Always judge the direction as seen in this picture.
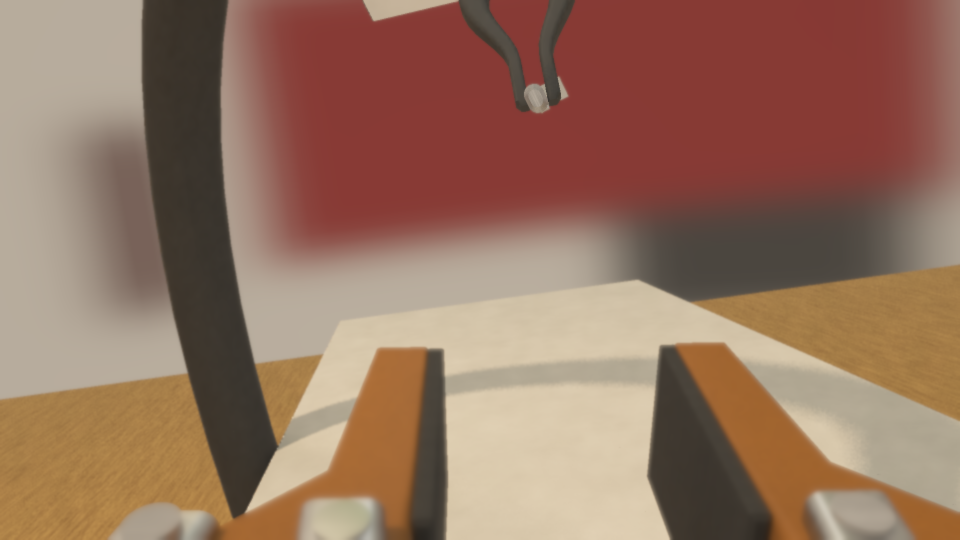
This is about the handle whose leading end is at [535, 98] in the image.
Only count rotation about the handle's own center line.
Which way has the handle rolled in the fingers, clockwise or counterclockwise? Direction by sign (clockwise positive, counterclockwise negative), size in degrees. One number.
-16
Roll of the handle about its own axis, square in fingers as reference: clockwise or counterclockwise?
Counterclockwise
